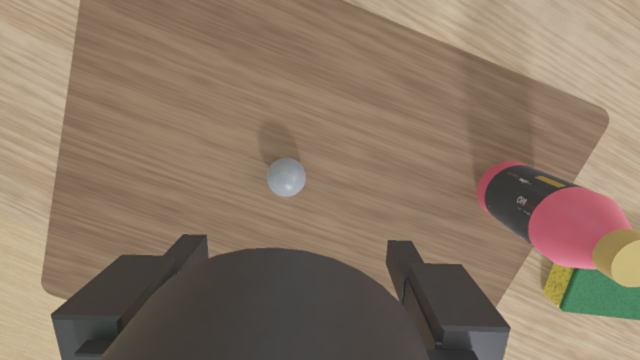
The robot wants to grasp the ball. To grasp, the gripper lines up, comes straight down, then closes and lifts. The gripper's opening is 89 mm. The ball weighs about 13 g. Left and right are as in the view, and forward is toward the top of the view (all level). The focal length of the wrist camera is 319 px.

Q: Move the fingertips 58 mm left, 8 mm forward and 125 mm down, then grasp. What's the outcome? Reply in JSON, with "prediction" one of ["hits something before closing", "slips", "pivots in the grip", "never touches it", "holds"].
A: {"prediction": "hits something before closing"}

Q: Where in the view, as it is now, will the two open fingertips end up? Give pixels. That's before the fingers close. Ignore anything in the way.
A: (189, 169) and (292, 172)
